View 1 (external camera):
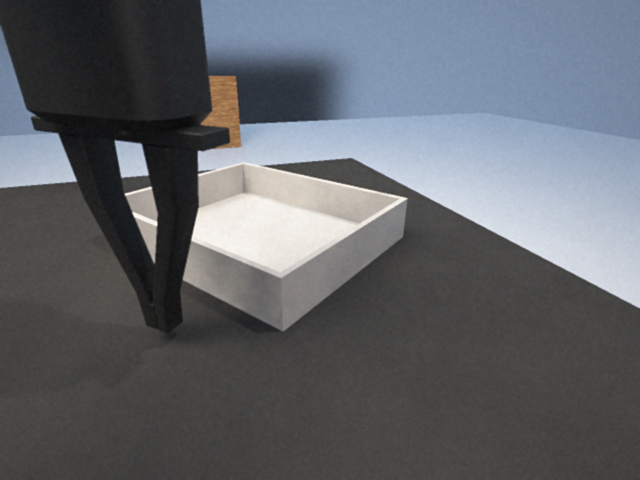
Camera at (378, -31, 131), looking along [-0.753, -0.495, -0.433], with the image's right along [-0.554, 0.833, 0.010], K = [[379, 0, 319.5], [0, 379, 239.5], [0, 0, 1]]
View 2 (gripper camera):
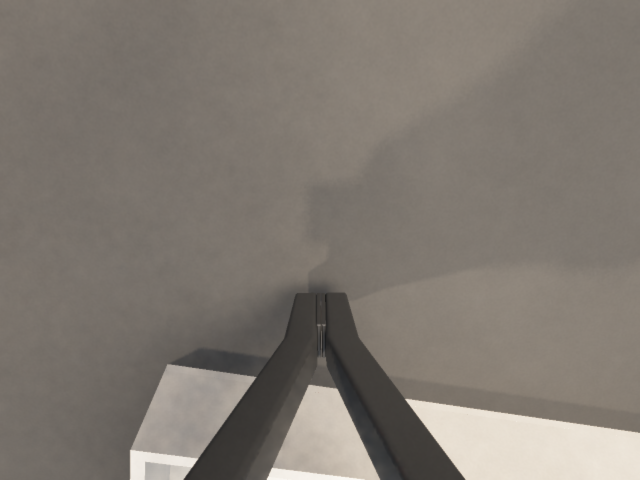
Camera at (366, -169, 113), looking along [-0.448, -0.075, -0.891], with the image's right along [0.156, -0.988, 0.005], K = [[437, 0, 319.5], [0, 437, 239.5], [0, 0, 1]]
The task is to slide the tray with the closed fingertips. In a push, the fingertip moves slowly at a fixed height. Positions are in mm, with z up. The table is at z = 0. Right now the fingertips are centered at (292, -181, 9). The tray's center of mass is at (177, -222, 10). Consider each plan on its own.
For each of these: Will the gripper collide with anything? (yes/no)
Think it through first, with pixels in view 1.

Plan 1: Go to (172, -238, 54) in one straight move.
Path of the gripper's tip: (164, 323) to (242, 167)
Height above the table: 9 mm to 54 mm
After 39 mm, a finger hits the tray at (207, 247).
Answer: yes

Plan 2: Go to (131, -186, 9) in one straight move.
Path of the gripper's tip: (164, 323) to (327, 220)
Height above the table: 9 mm to 9 mm
After 31 mm, a finger hits the tray at (229, 256).
Answer: yes

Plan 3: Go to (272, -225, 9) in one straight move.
Path of the gripper's tip: (164, 323) to (148, 280)
Height above the table: 9 mm to 9 mm
Nothing is in the way.
Answer: no

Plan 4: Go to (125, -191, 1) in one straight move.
Path of the gripper's tip: (164, 323) to (326, 225)
Height above the table: 9 mm to 1 mm
After 31 mm, a finger hits the tray at (229, 256).
Answer: yes
